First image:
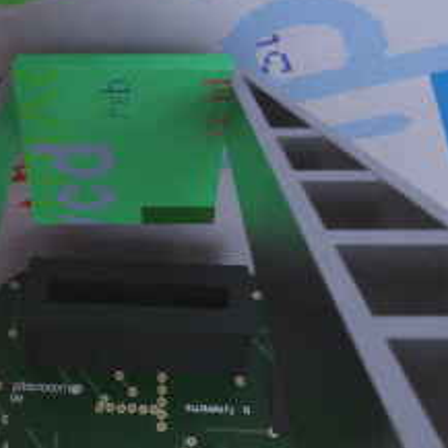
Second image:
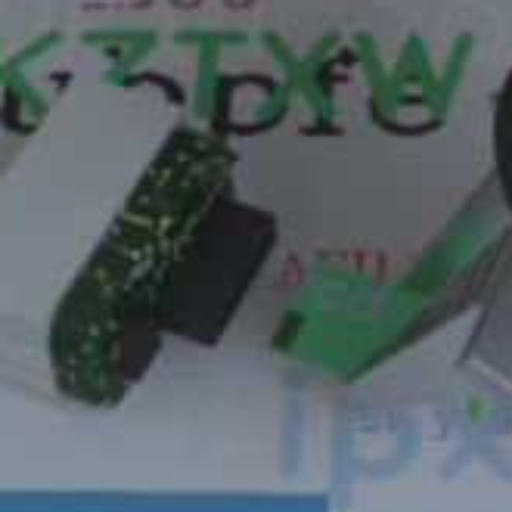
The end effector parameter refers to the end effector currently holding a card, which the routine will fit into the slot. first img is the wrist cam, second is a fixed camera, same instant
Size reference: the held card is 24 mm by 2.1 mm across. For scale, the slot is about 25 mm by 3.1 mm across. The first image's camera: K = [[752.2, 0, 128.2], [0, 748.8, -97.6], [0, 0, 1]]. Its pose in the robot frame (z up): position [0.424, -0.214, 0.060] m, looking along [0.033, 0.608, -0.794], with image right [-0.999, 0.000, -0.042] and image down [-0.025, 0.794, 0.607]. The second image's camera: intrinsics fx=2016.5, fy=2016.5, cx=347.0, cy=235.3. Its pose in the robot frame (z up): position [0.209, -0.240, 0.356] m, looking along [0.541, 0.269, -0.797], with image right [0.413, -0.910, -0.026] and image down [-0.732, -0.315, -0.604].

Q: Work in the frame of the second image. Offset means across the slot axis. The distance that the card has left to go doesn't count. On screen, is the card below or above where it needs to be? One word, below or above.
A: below

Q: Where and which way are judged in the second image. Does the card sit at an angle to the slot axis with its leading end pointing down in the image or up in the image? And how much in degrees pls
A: 0°

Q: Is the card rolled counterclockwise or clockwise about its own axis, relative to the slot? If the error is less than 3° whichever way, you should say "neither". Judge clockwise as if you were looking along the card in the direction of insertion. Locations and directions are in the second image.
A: neither

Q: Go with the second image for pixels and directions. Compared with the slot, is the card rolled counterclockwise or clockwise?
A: Counterclockwise

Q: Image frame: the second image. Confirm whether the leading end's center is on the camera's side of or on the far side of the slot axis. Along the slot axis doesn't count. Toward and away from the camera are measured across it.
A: Far side

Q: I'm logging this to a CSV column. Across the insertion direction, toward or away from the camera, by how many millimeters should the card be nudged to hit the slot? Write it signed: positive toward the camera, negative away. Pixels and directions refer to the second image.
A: 5.8

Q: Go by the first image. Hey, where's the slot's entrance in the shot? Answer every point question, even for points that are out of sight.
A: [137, 294]

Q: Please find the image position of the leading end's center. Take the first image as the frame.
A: [123, 217]

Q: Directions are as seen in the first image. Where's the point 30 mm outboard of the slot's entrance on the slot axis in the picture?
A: [139, 167]

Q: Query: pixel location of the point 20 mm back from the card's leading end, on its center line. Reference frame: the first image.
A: [122, 127]

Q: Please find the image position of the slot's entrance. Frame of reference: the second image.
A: [245, 281]

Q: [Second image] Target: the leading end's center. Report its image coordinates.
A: [292, 303]

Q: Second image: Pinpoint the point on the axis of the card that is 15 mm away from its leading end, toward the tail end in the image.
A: [357, 326]

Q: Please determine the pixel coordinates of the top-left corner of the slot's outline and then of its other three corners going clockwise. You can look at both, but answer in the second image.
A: [270, 233], [271, 242], [219, 329], [218, 321]

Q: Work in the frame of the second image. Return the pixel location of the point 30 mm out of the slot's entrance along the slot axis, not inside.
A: [374, 327]

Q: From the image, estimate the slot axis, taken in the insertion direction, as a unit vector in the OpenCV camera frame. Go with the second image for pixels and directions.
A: [-0.91, -0.31, 0.27]

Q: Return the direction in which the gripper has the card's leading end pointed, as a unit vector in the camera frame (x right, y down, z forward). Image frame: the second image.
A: [-0.91, -0.31, 0.27]

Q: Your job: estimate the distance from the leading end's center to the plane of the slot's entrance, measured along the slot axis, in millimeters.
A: 9.8

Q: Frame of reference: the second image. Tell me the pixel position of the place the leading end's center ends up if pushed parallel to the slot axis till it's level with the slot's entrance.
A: [251, 288]

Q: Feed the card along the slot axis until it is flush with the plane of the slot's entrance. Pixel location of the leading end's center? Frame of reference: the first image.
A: [123, 254]
